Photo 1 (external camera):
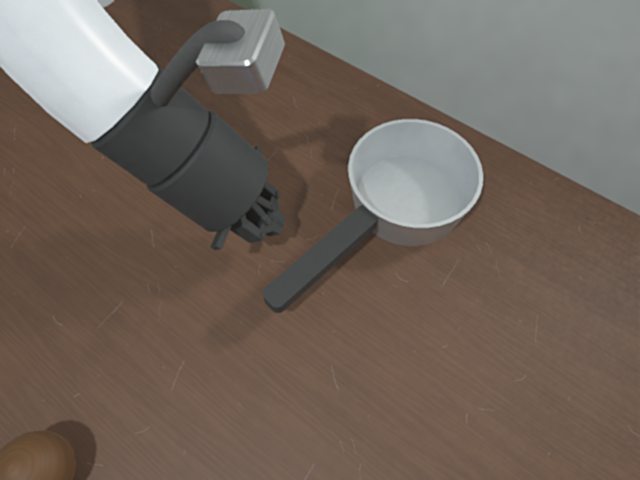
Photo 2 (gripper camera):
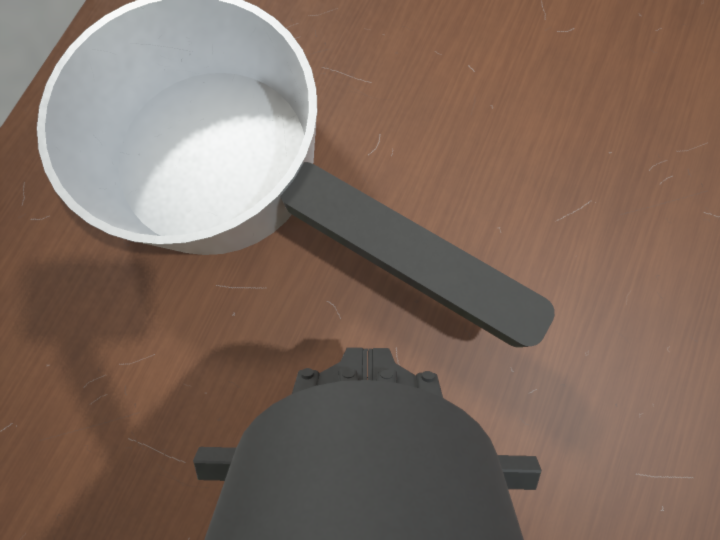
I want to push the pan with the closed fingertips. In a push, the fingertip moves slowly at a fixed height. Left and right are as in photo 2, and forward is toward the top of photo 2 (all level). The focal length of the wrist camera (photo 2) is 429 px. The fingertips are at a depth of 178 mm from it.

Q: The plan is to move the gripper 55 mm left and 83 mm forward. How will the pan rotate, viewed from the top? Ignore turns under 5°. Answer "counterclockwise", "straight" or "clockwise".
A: straight

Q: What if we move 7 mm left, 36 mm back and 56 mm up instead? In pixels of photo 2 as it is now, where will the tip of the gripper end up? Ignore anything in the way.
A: (343, 498)

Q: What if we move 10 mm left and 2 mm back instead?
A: (344, 366)
